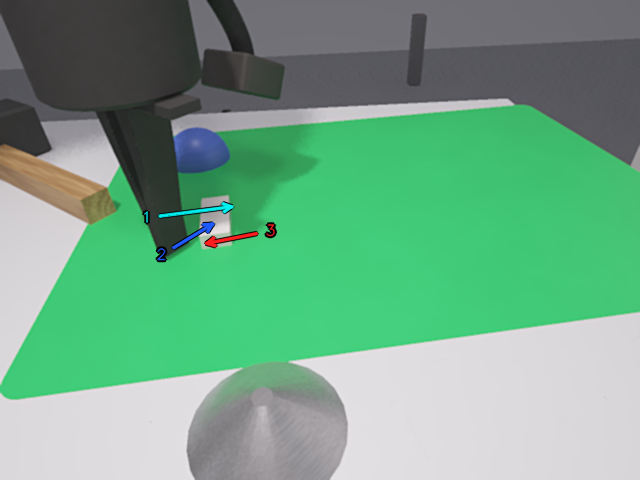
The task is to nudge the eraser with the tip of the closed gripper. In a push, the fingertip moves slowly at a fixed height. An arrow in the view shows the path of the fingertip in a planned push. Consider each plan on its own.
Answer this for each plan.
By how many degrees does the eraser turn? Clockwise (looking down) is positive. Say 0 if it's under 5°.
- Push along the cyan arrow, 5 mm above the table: 47
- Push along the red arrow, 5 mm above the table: 33
